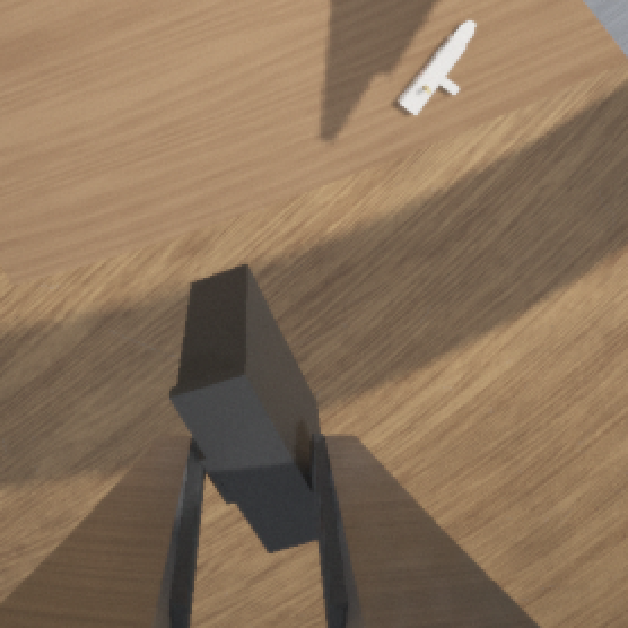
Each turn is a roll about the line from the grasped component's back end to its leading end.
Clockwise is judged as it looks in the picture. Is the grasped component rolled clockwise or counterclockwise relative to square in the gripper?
Counterclockwise
